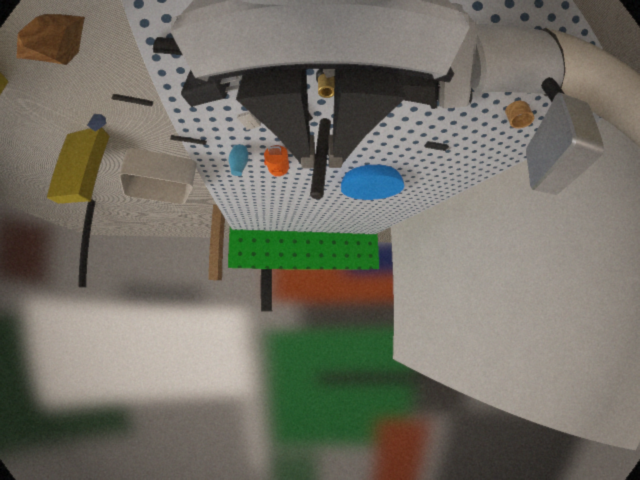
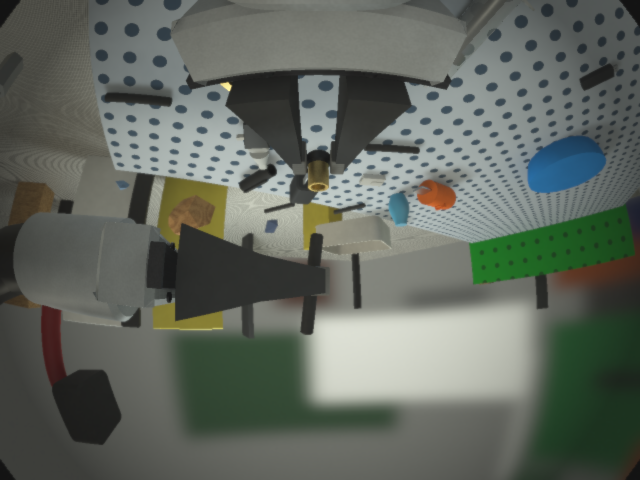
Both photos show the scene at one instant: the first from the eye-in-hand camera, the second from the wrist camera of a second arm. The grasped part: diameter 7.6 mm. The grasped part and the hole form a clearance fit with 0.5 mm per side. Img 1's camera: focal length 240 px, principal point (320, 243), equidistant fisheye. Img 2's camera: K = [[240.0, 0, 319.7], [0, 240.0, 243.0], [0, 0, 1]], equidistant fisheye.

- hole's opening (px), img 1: (326, 92)
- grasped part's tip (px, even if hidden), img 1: (325, 120)
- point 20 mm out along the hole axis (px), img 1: (327, 111)
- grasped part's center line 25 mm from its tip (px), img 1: (322, 149)
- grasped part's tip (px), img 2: (317, 234)
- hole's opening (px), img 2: (318, 187)
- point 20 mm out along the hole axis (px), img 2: (318, 218)
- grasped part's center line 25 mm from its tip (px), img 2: (312, 277)
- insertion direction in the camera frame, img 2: [0.00, -0.98, 0.21]
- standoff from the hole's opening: 29 mm
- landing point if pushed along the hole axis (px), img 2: (317, 188)
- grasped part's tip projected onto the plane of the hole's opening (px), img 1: (324, 92)
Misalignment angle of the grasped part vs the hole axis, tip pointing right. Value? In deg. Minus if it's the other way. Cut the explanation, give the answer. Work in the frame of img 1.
5.6
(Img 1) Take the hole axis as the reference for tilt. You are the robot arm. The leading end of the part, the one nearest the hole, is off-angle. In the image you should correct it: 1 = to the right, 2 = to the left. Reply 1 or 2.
2
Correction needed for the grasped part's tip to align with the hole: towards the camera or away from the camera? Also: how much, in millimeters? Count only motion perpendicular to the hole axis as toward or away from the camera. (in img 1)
0 mm
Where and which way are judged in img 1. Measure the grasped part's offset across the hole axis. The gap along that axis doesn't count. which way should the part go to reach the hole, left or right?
right
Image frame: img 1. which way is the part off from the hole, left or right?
left
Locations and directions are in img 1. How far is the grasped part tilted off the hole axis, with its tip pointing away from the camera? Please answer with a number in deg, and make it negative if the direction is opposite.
4.5
